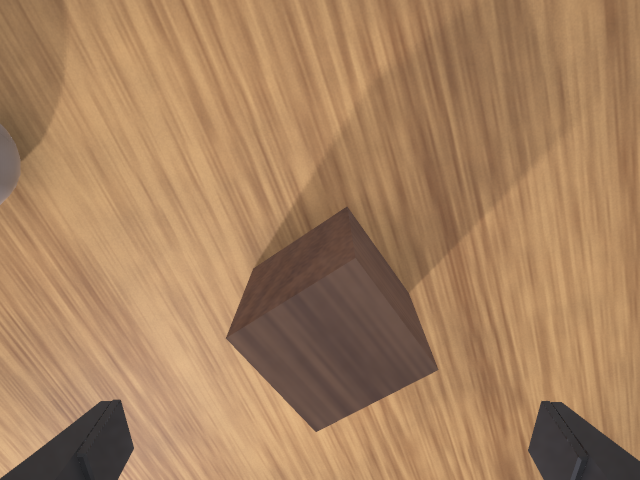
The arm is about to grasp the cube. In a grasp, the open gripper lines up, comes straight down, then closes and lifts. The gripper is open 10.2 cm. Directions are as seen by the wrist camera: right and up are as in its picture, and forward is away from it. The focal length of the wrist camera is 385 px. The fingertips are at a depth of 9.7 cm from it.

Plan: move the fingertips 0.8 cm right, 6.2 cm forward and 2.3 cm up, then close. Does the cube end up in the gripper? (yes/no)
yes
